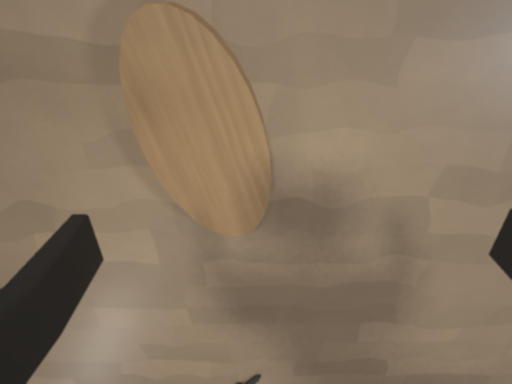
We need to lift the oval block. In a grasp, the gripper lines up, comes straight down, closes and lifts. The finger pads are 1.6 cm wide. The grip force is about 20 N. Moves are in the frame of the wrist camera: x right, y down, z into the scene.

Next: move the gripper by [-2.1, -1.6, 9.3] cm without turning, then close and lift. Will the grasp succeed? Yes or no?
Yes
